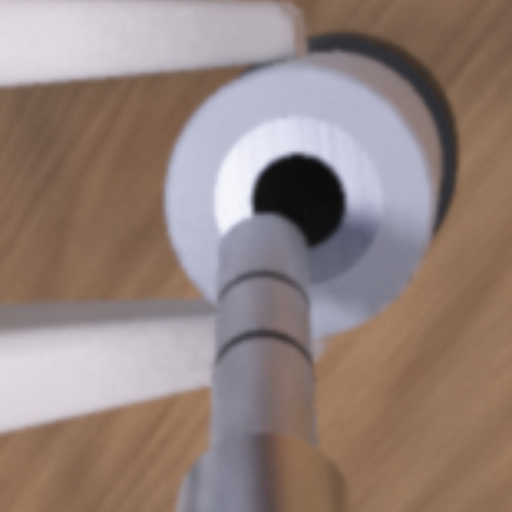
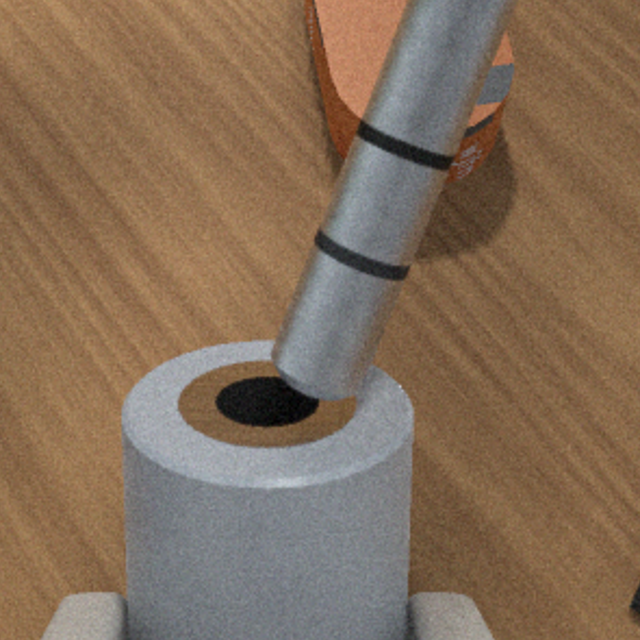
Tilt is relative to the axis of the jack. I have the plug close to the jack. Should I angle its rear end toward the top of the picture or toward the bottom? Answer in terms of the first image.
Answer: Top
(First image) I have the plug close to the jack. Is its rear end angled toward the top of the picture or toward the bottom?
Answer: Bottom
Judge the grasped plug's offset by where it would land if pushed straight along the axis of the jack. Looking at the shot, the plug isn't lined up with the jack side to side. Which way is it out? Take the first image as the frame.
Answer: Left
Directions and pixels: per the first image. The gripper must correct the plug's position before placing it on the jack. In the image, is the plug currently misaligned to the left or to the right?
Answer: To the left
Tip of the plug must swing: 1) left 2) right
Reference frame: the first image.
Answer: 2
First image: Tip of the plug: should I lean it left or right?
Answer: Right.
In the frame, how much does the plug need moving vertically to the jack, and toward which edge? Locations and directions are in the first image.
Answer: 3.1 mm, toward the top edge
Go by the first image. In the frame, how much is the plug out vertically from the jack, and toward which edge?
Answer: 3.1 mm, toward the bottom edge
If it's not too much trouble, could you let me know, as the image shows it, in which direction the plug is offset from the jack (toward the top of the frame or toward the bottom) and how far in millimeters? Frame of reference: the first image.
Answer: Toward the bottom of the frame, 3.1 mm
